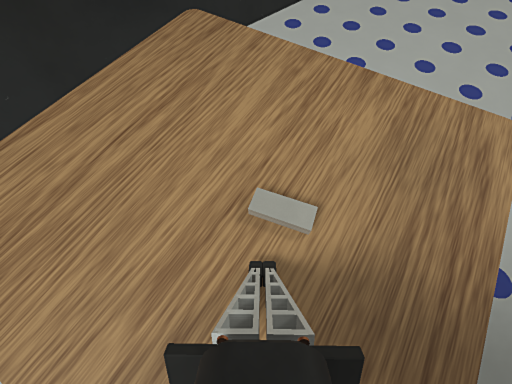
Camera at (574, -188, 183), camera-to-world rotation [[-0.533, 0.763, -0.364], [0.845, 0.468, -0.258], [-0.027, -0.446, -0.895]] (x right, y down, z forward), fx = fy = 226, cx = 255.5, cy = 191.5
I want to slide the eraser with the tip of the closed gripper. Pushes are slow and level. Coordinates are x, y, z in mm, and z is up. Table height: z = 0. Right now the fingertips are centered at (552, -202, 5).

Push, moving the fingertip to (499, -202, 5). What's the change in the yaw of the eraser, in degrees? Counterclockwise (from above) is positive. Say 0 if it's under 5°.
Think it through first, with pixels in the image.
The push goes from (262, 266) to (295, 211).
In the image, it goes mostly up.
The center of mass is at (282, 210).
The push's line passes right of the center of mass.
Pushing up, right of the center of mass, turns it counterclockwise.
Answer: 28

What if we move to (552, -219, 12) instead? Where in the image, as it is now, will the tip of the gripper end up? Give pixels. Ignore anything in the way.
(242, 252)

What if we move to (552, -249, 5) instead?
(212, 234)
